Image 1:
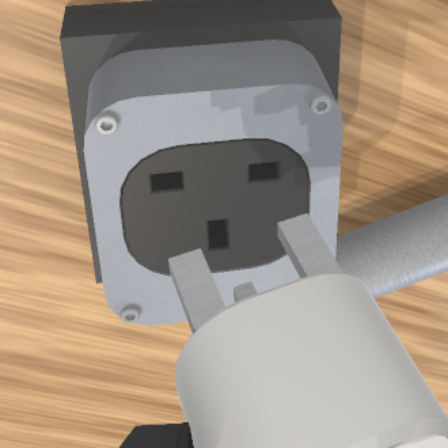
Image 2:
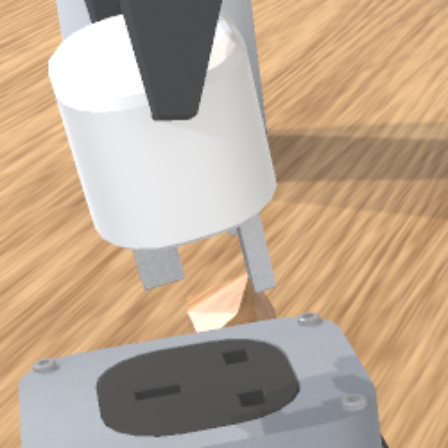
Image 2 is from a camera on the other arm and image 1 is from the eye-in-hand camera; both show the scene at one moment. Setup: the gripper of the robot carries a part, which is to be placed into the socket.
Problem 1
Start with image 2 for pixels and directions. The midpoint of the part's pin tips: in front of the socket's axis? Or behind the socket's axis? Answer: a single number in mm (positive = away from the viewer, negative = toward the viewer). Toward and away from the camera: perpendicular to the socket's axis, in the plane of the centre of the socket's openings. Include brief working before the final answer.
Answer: Image 2: tip at [201, 269], socket at [196, 384]
Image 1: tip at [241, 272], socket at [217, 210]
Let g be the gap along the axis, d the offset away from image 2's camera, and s the offset to the right in image 2
s ≈ 4.1 mm
In image 2 it looks 21.4 mm out along the axis: 0.92 g + 0.39 d = 21.4
In image 1 it looks 2.6 mm across the axis (right is positive): -0.99 d + 0.16 s = 2.6
Solving: g = 24.1 mm, d = -2.0 mm
So: -2.0

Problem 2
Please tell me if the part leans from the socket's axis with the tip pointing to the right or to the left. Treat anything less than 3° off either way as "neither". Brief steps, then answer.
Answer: Tip at [201, 269]
30 mm back along its center line: [165, 133]
If it were straight, that would be at [179, 117]
The difference has a component of 16.3 px to the left
At about 5.48 px/mm, that's 16.3 / 5.48 = 3.0 mm
Its tail end leans asin(3.0 / 30) = 6° that way, so its tip points to the right
So: Right

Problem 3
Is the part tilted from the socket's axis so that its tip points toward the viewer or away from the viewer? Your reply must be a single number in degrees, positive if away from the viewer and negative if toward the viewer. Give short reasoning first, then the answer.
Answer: If it were straight, the part would be seen about 71° from end-on
It's seen about 58° from end-on
Its tail end leans 71 - 58 = 13° toward the viewer, so its tip points away from the viewer
So: 13

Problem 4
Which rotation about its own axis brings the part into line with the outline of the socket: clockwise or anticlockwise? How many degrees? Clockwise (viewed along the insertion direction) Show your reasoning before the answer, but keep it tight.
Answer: Across its tip, its midline runs from [143, 287] to [258, 251]
Matched to the socket, that would run from [142, 285] to [259, 252]
So it's rolled about 3° anticlockwise
So: 3° clockwise

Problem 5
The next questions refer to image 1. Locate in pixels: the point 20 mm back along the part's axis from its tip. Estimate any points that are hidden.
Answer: [280, 357]

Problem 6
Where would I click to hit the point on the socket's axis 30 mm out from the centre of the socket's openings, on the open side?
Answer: [234, 310]

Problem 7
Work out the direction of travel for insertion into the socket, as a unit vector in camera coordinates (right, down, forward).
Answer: [-0.17, -0.46, 0.87]

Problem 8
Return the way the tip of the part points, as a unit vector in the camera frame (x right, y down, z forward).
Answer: [-0.38, -0.53, 0.76]

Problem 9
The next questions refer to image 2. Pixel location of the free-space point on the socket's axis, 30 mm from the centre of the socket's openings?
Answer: [175, 239]

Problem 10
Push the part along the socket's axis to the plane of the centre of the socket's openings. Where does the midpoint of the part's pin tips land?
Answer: [217, 385]

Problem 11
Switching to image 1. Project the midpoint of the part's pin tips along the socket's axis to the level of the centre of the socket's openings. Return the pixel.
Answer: [226, 195]
